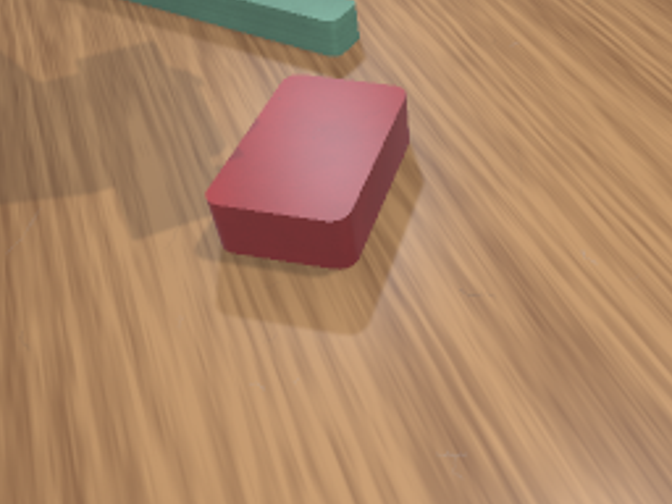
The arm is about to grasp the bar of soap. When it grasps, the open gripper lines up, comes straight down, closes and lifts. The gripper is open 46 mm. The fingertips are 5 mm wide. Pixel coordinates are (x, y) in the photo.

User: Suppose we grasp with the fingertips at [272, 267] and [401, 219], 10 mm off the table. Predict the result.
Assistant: It slips out as the fingers close.
